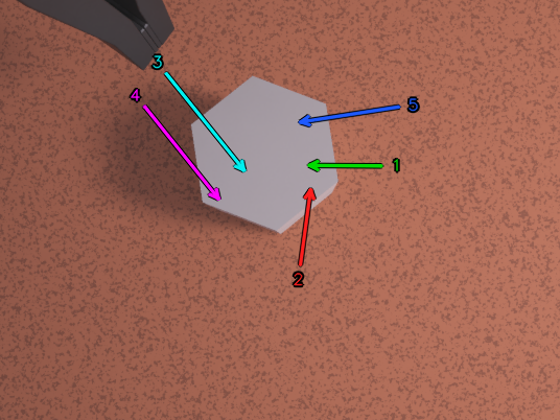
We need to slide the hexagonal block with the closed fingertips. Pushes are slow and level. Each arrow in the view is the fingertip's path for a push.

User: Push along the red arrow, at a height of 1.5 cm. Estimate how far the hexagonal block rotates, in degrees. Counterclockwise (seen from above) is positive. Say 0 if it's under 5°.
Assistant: 26
